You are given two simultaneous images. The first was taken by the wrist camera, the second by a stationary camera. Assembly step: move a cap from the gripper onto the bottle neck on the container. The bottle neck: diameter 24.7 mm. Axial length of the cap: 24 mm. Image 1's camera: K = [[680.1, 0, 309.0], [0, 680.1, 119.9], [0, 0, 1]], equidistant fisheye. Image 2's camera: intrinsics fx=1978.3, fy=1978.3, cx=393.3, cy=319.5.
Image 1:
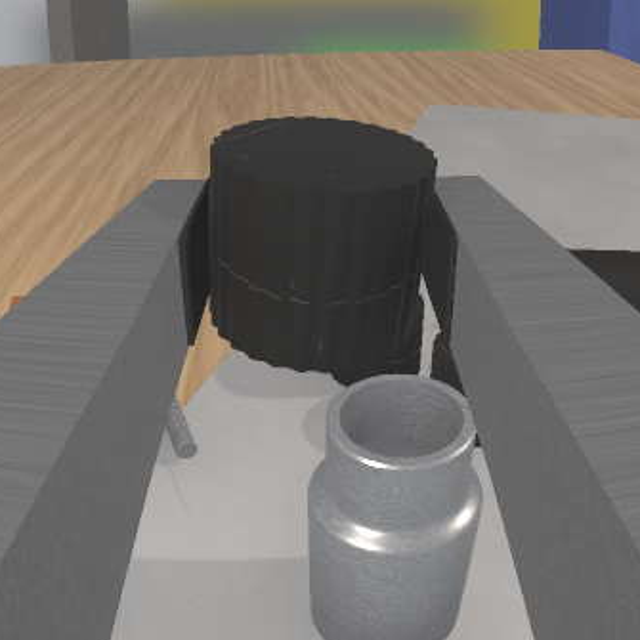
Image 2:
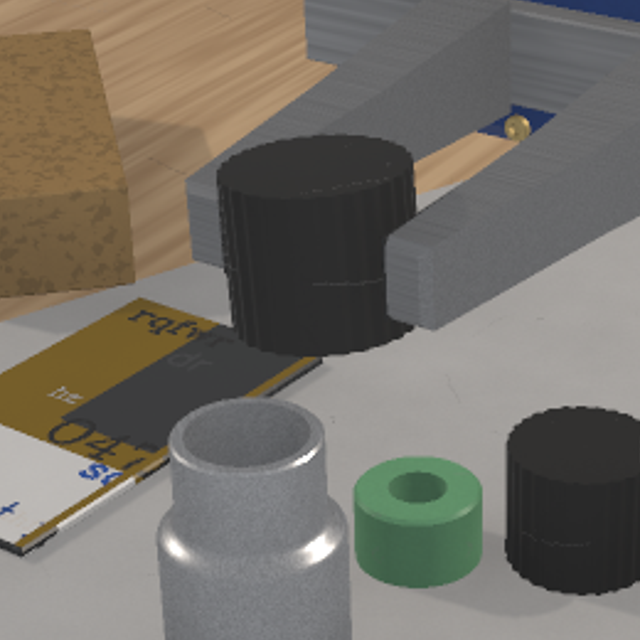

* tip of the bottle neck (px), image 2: (246, 433)
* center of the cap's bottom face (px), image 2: (328, 317)
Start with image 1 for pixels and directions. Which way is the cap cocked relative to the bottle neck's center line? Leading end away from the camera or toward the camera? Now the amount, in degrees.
away, 1.1°
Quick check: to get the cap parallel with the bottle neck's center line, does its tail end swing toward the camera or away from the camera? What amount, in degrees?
away, 1.1°
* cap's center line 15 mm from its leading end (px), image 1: (319, 214)
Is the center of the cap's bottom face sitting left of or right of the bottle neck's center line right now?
left
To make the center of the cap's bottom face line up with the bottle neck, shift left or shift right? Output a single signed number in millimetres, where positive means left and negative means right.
-13.9
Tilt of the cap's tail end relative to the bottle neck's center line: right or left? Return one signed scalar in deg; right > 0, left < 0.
4.6
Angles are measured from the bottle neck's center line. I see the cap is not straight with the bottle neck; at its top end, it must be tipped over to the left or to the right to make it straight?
It must be tipped to the left.
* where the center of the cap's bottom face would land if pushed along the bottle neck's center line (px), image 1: (313, 432)
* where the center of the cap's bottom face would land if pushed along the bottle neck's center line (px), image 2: (332, 449)
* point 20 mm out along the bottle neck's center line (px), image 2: (240, 320)
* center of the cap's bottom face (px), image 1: (311, 311)
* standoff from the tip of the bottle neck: 22.8 mm
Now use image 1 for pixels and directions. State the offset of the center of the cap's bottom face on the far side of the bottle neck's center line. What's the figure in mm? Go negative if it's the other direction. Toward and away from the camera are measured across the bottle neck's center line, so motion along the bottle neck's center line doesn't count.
-4.5
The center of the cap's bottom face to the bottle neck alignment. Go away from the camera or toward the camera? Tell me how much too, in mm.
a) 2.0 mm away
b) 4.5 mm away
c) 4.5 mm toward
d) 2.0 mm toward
b
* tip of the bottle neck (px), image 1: (401, 416)
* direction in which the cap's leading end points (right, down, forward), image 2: [0.07, 0.92, 0.39]
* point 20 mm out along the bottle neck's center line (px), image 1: (408, 312)
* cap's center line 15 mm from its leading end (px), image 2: (319, 223)
